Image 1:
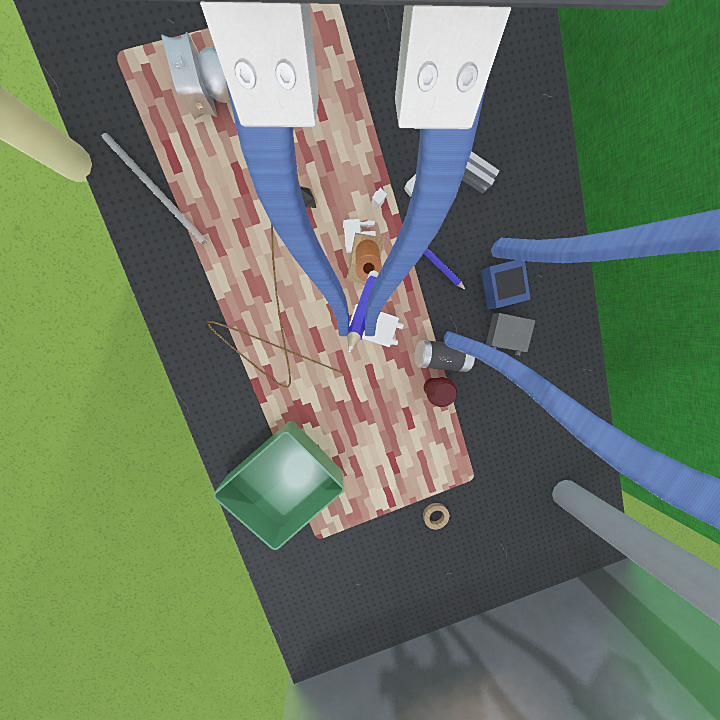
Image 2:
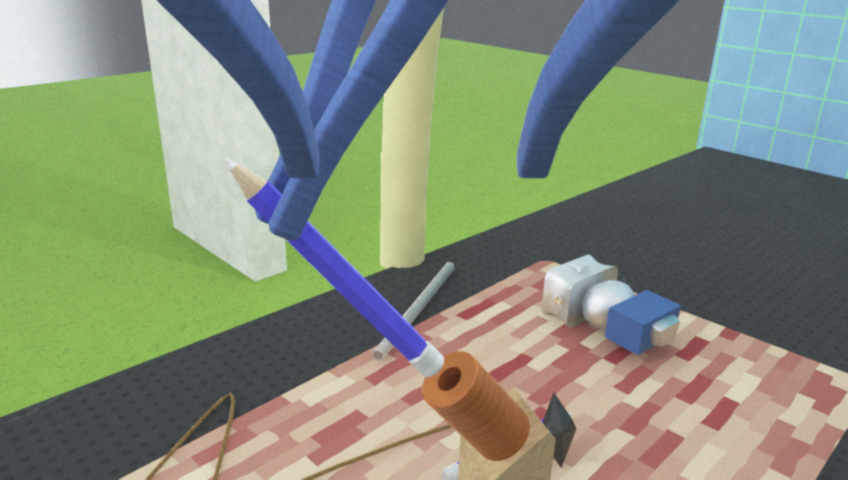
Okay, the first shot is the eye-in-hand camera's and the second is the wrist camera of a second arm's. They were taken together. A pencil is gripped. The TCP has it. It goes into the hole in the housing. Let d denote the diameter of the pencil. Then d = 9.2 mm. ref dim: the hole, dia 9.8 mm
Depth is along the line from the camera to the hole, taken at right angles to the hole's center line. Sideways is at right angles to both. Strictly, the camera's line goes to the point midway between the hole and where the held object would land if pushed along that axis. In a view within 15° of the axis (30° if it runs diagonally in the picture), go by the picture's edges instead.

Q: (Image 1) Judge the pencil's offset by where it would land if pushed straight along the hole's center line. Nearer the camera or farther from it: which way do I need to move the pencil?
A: Nearer the camera.
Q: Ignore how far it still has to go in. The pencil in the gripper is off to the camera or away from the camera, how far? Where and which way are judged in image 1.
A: Away from the camera, 2 mm.
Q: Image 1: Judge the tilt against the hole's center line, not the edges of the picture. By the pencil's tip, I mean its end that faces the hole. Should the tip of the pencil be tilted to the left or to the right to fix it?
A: The tip should be tilted to the left.
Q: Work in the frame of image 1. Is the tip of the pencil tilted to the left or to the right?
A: The tip is tilted to the right.
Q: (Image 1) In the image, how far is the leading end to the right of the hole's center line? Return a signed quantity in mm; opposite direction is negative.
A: 4
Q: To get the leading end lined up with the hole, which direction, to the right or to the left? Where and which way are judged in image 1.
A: Left
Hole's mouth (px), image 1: [368, 268]
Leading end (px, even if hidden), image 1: [374, 275]
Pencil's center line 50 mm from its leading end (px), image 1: [363, 307]
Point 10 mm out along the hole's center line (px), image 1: [369, 273]
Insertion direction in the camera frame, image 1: [-0.01, -0.69, 0.72]
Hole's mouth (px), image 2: [448, 377]
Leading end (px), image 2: [435, 368]
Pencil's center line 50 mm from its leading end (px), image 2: [333, 266]
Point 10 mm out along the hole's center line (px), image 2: [433, 362]
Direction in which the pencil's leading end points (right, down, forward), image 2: [0.63, 0.69, 0.36]
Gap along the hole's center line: 11 mm
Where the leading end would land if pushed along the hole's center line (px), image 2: [452, 385]
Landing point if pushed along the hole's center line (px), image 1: [373, 269]
